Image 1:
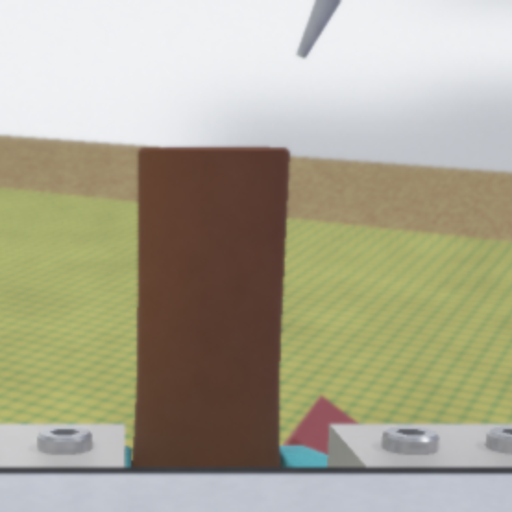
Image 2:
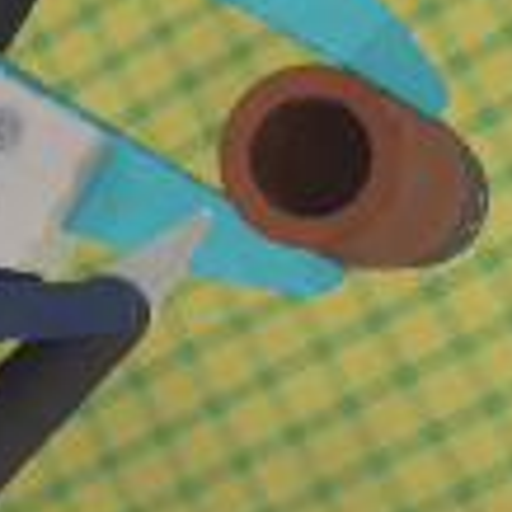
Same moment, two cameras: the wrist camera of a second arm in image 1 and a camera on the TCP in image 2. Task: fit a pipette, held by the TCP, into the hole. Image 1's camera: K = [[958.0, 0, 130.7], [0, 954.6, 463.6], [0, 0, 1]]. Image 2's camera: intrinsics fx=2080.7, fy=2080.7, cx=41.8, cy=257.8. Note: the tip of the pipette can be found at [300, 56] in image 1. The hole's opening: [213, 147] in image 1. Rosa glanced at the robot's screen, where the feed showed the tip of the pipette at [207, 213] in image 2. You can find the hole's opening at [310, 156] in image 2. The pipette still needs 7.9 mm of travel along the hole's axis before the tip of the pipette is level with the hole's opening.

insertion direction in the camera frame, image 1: [0.00, 0.95, 0.30]
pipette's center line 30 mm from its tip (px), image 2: [43, 380]
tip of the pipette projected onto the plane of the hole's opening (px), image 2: [224, 215]
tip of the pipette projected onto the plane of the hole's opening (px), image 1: [296, 147]
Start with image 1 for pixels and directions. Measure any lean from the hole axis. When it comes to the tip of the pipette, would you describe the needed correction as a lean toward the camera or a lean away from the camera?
Away
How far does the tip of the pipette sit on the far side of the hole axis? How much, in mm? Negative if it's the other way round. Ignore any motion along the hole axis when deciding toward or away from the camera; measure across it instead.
-3
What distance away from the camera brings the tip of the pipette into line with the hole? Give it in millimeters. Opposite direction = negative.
3
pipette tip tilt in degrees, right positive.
-25
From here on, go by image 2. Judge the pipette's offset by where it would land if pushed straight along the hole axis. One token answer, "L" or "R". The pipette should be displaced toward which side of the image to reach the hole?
R
